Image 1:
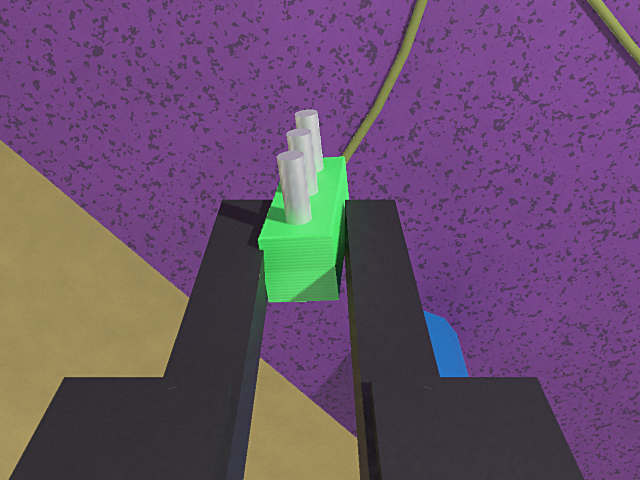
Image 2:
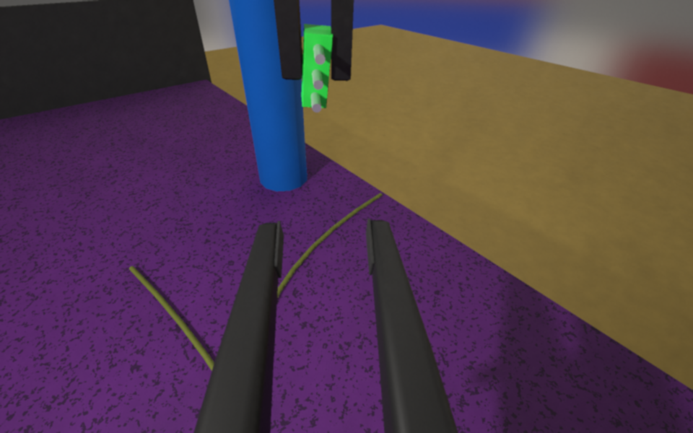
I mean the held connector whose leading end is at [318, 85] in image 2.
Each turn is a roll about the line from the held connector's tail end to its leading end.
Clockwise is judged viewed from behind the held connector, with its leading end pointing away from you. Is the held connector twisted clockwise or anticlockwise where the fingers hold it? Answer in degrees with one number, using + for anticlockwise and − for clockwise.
5.5
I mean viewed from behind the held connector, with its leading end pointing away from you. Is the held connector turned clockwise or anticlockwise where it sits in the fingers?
anticlockwise
